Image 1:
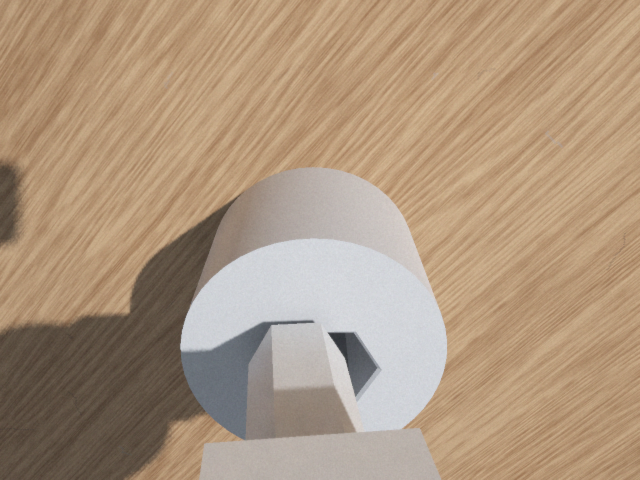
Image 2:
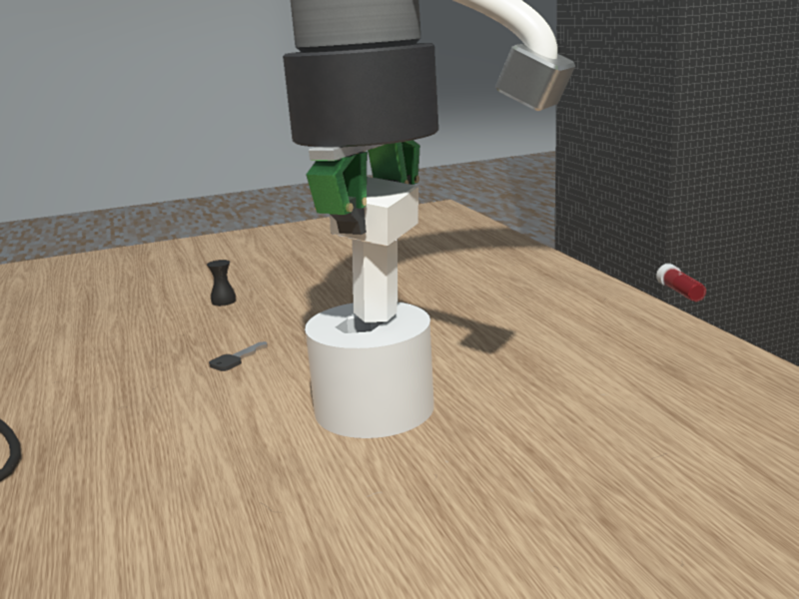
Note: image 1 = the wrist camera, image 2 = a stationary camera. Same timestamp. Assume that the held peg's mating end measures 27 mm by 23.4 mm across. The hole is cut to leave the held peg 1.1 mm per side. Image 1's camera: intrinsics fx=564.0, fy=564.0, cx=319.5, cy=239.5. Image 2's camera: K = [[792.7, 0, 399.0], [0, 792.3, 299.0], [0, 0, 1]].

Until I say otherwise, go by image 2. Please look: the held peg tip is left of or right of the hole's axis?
Right

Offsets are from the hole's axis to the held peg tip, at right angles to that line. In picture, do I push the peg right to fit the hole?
No

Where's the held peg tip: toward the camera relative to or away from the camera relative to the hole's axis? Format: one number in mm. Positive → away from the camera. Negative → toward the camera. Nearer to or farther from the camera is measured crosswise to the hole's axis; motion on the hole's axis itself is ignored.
3

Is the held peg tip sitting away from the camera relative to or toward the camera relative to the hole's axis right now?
Away

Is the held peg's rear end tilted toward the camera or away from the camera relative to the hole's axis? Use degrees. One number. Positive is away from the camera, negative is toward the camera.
-8

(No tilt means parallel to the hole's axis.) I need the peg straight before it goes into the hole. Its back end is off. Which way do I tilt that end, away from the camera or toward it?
Away from the camera.

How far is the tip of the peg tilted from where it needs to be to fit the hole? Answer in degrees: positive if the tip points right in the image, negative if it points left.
-3°

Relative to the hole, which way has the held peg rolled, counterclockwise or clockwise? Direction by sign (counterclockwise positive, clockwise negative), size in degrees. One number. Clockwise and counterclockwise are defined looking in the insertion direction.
0
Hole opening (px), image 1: (327, 370)
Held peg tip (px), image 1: (297, 361)
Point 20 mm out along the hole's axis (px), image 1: (329, 419)
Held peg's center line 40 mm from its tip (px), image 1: (308, 459)
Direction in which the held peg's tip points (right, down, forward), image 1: [-0.10, -0.32, 0.94]
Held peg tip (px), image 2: (375, 312)
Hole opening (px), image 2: (358, 324)
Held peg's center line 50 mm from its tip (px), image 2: (374, 238)
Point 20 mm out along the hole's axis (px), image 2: (355, 293)
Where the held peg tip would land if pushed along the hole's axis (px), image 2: (376, 320)
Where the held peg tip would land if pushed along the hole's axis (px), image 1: (297, 349)

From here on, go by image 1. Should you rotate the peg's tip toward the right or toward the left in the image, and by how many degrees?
Toward the right, 5°

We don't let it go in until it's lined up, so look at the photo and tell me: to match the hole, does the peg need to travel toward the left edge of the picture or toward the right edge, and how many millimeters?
Toward the right edge, 9 mm

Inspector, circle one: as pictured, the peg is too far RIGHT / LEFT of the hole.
Left
